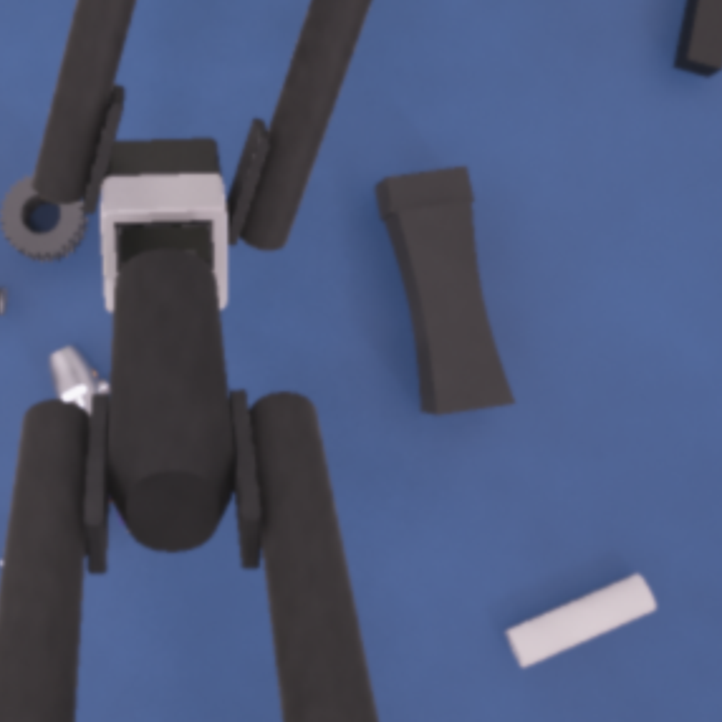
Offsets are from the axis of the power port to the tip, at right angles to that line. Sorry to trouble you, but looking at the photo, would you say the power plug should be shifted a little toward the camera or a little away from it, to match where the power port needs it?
away
